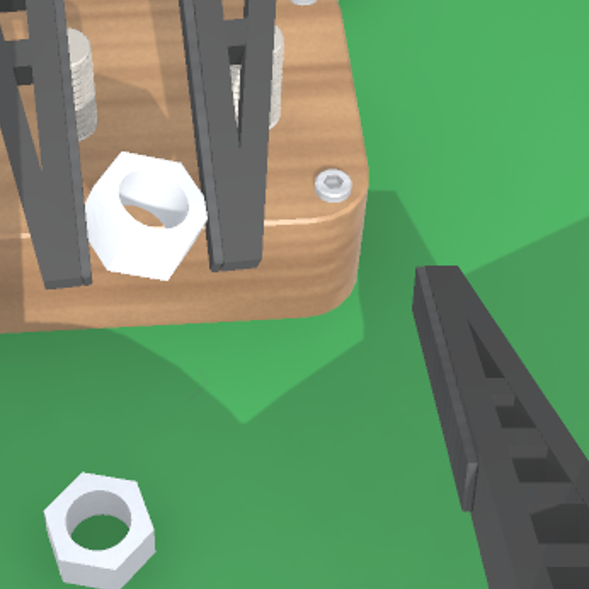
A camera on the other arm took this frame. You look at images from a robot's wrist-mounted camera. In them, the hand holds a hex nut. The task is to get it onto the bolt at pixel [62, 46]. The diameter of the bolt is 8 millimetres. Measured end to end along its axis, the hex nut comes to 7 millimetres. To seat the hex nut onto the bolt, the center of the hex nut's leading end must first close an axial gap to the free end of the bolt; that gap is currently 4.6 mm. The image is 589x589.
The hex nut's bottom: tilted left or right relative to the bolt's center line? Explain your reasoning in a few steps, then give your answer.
Bottom at (134, 233)
10 mm back along its center line: (163, 181)
If it were straight, that would be at (131, 180)
The difference has a component of 31.4 px right
At about 8.77 px/mm, that's 31.4 / 8.77 = 3.6 mm
Its upper end leans asin(3.6 / 10) = 21° that way, so its bottom points left
Answer: left
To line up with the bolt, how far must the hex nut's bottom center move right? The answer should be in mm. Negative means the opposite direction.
-7.1
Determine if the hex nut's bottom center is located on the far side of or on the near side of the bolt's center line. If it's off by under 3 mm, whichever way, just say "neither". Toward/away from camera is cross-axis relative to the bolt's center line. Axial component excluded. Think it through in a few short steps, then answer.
Bottom at (134, 233), bolt at (62, 46)
Gap along the axis ≈ 4.6 mm
Pushed straight on, it lands at (136, 257)
Its miss has a component of 215.3 px to the near side
Scale that way ≈ 5.84 px/mm
Offset = 215.3 / 5.84 = 36.9 mm
Answer: near side
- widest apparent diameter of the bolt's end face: 56 px
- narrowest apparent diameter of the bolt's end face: 40 px
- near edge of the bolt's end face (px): (63, 66)
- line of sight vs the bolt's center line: 45 degrees
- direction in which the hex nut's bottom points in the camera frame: [-0.34, 0.61, 0.71]
